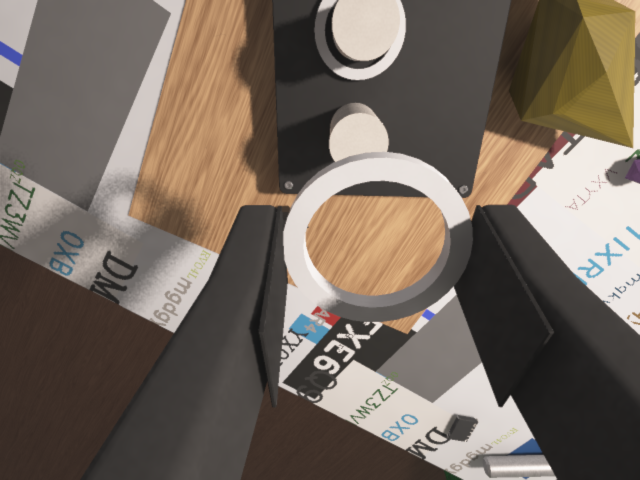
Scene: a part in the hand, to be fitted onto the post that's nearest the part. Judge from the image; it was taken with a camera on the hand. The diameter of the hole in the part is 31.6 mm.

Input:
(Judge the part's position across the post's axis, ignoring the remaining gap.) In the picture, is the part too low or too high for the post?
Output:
It's too low in the picture.

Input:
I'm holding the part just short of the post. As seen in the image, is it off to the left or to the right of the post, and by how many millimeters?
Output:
To the left, 0.8 mm
